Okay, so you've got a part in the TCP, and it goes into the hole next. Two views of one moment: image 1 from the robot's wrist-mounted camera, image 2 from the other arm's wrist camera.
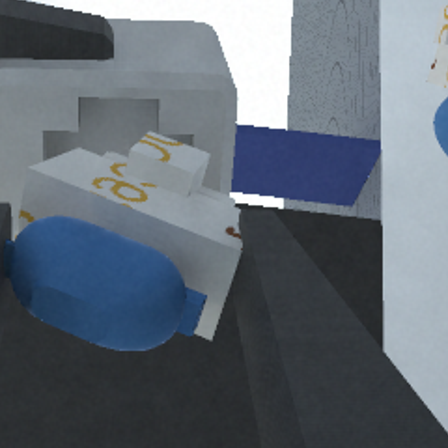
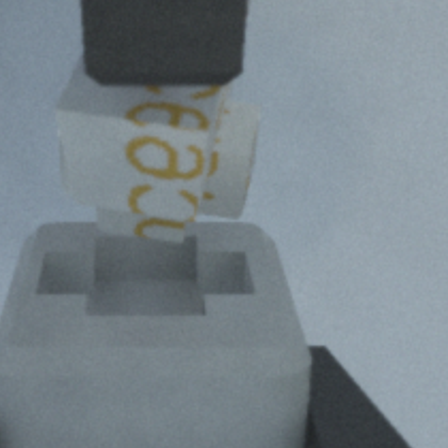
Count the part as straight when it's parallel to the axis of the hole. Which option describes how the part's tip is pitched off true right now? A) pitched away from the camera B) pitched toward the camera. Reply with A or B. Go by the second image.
A
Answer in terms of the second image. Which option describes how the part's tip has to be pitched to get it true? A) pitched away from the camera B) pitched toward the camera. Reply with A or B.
B
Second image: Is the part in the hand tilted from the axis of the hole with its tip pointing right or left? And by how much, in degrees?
1° left
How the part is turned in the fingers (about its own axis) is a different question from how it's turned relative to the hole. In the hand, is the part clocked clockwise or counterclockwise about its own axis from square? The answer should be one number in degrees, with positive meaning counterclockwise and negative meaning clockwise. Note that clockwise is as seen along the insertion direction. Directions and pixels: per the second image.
-12
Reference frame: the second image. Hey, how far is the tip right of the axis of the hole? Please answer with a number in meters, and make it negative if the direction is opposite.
0.0016
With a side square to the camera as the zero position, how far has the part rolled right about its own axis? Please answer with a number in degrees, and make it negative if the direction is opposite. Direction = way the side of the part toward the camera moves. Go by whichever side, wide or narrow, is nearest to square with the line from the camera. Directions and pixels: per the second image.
-11
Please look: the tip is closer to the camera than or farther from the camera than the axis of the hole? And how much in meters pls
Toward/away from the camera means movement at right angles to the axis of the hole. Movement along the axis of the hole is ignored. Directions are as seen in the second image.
0.0078 m farther
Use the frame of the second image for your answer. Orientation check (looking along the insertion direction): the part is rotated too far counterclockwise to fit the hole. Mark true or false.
False
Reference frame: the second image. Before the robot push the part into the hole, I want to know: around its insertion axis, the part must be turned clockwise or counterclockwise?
Counterclockwise
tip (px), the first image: (165, 200)
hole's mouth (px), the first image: (117, 169)
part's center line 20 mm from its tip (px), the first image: (118, 255)
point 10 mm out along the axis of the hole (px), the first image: (116, 193)
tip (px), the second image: (159, 182)
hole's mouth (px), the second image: (145, 271)
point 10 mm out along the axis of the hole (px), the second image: (145, 189)
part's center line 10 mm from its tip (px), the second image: (161, 111)
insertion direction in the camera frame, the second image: [0.00, 0.89, 0.46]
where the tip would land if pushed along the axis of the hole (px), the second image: (158, 247)
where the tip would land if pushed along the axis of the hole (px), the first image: (163, 180)
